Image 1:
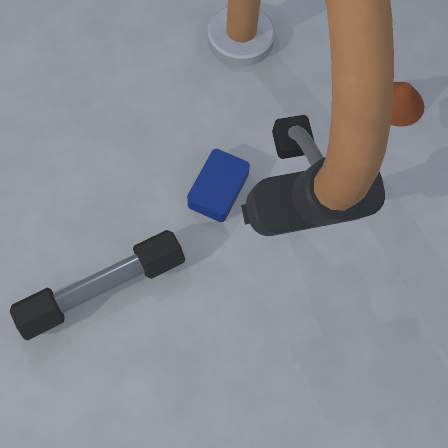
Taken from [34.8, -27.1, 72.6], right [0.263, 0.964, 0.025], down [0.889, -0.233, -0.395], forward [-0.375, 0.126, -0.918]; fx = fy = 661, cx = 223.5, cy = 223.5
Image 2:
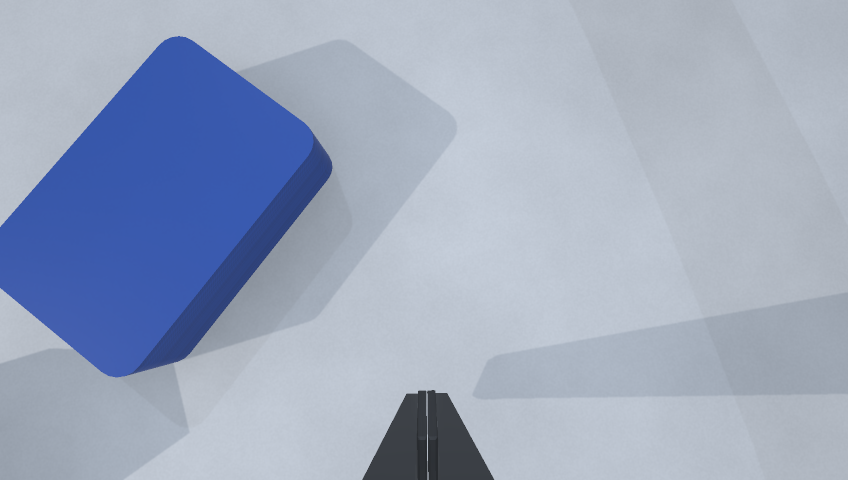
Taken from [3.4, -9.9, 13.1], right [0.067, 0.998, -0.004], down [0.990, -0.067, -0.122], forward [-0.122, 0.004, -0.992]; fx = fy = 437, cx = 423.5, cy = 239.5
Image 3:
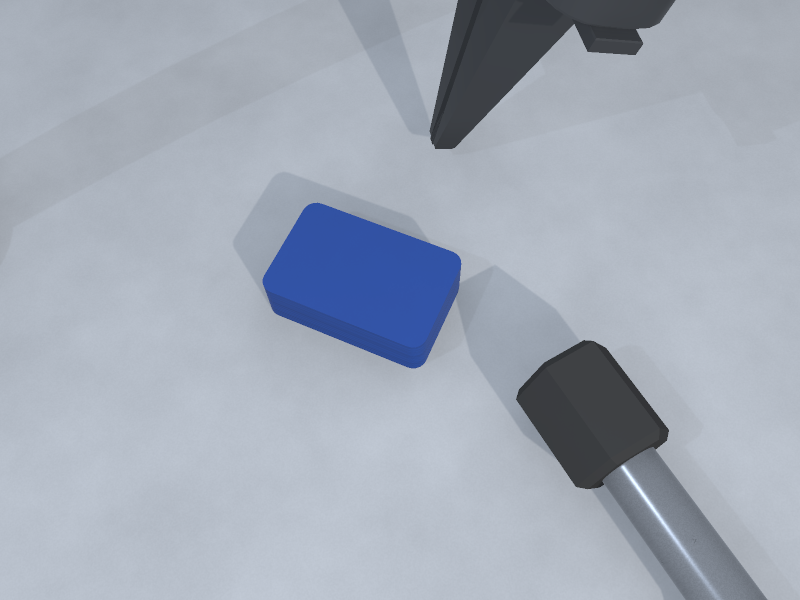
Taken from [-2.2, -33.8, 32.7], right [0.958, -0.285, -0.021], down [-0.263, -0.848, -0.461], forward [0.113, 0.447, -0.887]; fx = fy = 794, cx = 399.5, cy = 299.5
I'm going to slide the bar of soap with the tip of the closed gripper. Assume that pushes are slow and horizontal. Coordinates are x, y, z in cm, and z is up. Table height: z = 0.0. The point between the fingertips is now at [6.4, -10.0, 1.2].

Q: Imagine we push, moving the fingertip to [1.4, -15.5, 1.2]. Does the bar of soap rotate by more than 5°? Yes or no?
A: No

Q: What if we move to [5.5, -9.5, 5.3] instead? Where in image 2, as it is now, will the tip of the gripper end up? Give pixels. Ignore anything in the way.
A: [456, 416]

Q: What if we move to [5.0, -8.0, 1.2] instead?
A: [498, 350]

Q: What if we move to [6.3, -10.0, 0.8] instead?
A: [426, 403]
